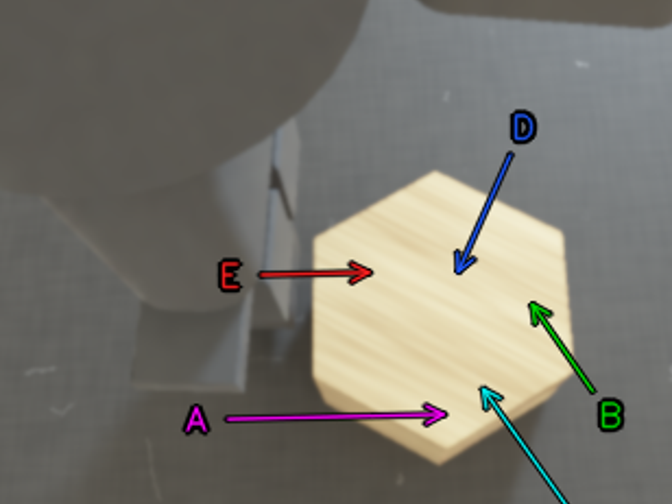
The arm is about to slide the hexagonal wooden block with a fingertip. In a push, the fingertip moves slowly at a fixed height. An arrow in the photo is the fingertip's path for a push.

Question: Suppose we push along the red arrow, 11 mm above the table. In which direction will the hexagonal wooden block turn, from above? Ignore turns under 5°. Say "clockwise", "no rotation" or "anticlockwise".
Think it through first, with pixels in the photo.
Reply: The push goes from (260, 274) to (368, 272).
In the photo, it goes mostly right.
The center of mass is at (437, 322). Projected to the push's height, it's at (436, 328).
The push's line passes above the center of mass.
Pushing right, above the center of mass, turns it clockwise.
Answer: clockwise
